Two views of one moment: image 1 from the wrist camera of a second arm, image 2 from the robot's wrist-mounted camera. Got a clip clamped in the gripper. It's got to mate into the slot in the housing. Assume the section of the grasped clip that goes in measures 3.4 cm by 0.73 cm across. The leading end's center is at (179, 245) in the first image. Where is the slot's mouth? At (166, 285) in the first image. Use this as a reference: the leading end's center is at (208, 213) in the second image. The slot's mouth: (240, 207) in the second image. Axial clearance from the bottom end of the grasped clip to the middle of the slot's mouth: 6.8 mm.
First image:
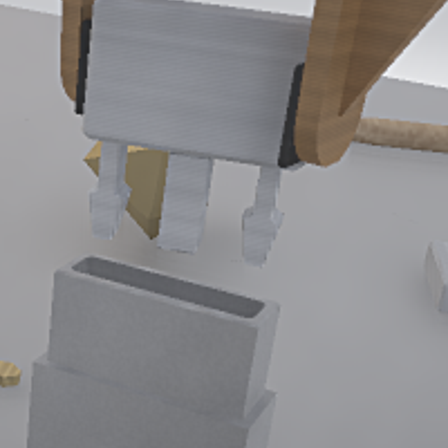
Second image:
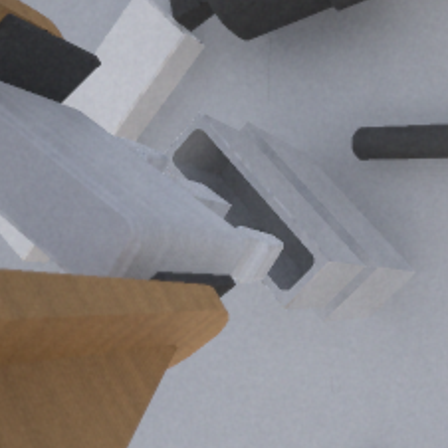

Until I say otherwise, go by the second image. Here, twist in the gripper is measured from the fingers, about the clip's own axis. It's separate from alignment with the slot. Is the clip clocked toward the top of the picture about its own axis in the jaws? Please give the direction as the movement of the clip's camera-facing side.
yes

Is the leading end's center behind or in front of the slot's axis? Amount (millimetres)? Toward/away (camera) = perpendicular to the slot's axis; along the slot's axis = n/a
behind, 2 mm
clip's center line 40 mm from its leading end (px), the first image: (212, 10)
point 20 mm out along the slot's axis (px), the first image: (181, 177)
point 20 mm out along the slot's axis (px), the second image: (174, 189)

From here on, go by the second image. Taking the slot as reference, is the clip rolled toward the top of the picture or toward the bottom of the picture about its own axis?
up
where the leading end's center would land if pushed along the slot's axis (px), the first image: (174, 281)
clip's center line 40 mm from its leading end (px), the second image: (11, 171)

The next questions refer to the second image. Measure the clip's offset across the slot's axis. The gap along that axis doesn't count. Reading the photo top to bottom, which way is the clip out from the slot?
Toward the bottom

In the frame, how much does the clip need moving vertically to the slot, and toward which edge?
2 mm, toward the top edge
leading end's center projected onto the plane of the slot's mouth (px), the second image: (228, 217)
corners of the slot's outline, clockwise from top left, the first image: (68, 269), (89, 255), (268, 303), (252, 319)

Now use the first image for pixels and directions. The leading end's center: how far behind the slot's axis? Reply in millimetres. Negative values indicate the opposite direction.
3

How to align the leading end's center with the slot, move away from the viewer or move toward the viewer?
toward
